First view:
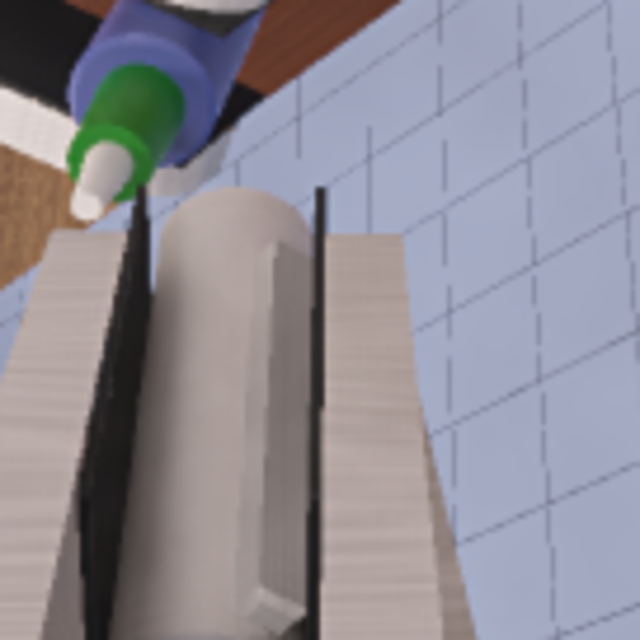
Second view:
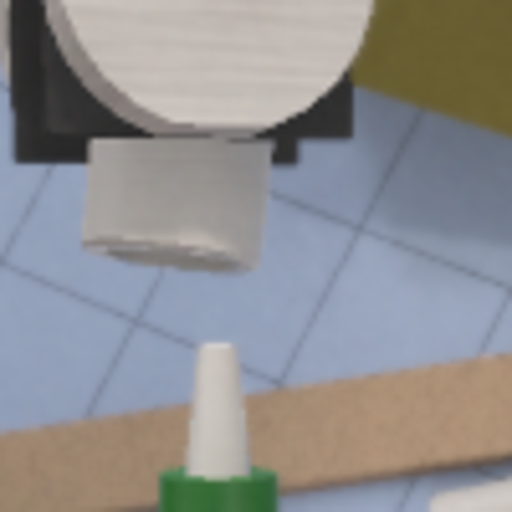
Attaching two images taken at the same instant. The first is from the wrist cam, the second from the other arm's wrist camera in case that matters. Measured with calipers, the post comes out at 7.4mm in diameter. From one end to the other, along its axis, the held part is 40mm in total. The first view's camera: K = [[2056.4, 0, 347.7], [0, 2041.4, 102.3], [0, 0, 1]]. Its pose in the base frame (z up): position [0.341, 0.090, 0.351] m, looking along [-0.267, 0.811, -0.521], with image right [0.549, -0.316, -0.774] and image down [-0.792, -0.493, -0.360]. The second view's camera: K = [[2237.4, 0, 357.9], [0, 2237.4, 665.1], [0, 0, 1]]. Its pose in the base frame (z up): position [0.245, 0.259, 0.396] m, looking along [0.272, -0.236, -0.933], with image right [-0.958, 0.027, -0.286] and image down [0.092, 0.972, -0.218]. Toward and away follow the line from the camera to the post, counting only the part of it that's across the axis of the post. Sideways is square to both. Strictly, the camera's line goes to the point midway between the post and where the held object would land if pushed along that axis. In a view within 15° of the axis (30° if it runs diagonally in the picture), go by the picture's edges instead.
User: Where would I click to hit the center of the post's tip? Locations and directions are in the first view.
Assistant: [86, 207]
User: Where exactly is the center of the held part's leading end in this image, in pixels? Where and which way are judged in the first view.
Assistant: [237, 247]
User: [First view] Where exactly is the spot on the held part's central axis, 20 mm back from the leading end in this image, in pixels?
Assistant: [223, 443]
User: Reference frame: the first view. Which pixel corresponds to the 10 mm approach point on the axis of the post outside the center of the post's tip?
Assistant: [50, 274]
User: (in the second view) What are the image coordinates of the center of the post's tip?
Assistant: [217, 345]
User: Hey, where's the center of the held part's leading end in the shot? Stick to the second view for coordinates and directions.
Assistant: [170, 259]
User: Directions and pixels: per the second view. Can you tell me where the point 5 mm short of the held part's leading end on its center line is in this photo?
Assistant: [179, 176]
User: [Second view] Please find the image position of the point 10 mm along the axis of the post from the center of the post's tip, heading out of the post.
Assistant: [215, 161]
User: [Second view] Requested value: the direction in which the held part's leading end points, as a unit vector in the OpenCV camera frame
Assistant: [-0.11, 0.99, 0.05]
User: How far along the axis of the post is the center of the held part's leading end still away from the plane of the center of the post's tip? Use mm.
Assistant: 4 mm
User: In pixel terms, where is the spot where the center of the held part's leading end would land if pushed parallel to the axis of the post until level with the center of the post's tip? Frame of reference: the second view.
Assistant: [171, 329]
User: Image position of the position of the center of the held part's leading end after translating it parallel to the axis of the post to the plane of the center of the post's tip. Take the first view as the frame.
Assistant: [247, 219]
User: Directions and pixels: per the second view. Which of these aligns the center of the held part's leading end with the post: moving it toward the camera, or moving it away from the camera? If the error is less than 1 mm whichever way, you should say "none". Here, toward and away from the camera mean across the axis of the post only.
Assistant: toward
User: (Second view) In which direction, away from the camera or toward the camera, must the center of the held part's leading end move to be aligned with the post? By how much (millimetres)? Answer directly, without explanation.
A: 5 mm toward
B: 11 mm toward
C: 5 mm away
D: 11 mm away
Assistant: B
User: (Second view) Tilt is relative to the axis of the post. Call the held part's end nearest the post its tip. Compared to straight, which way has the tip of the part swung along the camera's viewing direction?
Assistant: Toward the camera
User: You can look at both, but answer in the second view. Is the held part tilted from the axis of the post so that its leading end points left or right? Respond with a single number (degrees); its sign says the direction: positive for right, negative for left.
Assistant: -7
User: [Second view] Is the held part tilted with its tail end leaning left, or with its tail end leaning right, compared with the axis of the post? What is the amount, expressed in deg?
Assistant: 7° right
